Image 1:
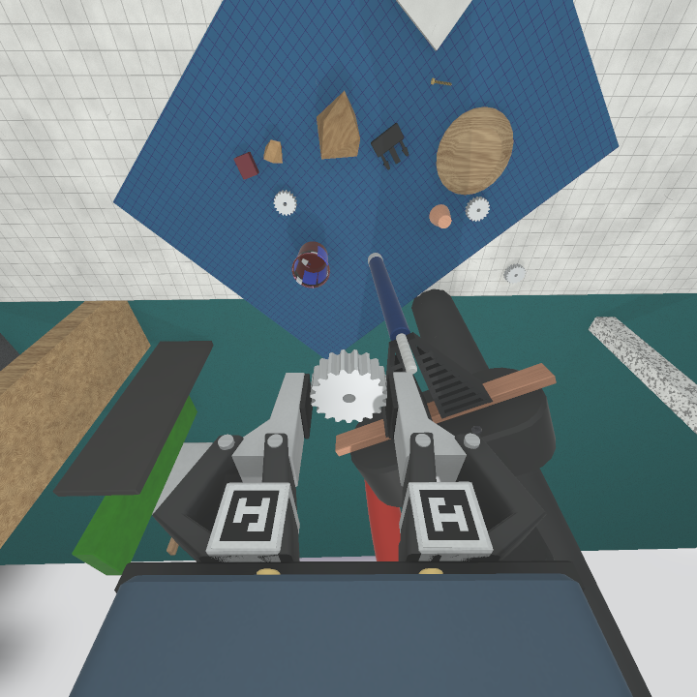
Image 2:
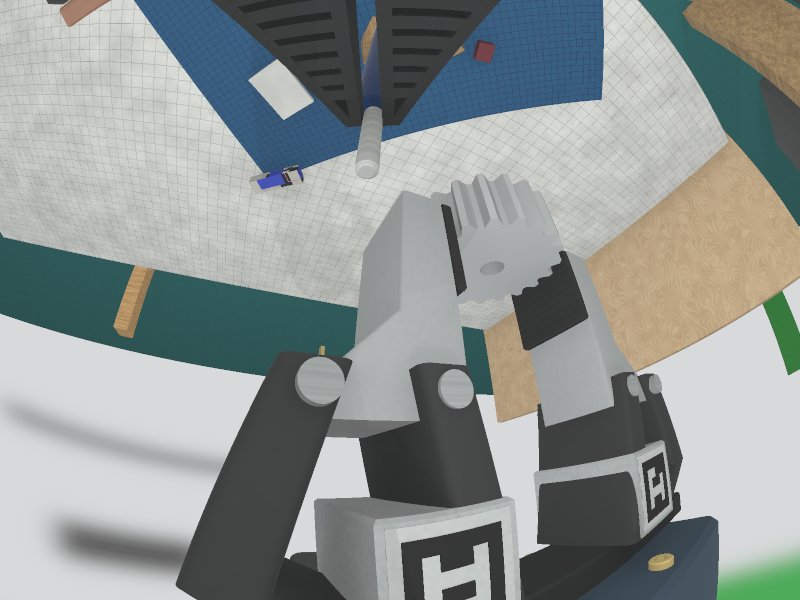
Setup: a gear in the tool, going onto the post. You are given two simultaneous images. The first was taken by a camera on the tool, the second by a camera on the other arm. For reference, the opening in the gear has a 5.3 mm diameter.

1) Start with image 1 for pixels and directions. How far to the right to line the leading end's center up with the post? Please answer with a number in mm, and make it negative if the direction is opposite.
28
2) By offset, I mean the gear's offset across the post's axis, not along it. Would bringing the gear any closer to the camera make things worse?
Yes
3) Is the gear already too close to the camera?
Yes
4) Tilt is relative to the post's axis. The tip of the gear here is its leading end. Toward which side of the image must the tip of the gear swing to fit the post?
Left
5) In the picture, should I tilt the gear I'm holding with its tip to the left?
Yes
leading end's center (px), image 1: (348, 377)
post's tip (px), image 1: (412, 371)
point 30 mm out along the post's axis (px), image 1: (430, 426)
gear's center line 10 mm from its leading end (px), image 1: (349, 394)
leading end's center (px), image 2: (481, 225)
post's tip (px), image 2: (366, 172)
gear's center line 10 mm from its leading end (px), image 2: (490, 260)
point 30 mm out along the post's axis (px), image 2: (353, 300)
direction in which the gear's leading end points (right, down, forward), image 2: [-0.06, -0.87, 0.48]
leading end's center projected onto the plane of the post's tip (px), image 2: (479, 217)
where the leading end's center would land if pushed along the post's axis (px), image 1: (348, 373)
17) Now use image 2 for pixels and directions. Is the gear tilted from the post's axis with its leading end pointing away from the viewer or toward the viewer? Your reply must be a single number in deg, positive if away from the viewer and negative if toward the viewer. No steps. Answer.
-2
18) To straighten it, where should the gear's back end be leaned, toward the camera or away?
It should be leaned toward the camera.
